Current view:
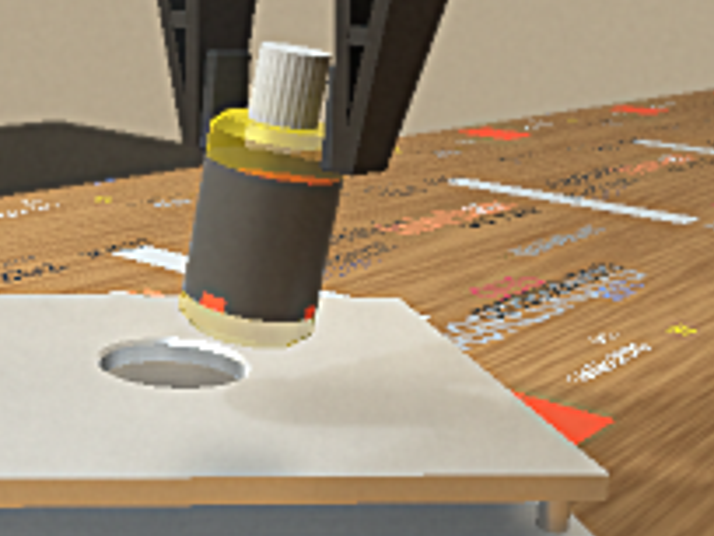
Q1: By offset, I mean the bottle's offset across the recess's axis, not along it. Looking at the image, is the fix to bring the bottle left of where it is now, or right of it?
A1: The fix is to bring it left.

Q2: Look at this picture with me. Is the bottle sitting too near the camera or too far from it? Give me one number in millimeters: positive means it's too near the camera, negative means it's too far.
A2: +19.3 mm

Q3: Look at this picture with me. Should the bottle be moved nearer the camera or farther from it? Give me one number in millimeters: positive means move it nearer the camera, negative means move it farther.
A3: -19.3 mm

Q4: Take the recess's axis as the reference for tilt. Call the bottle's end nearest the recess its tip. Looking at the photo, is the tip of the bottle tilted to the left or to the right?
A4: To the left.
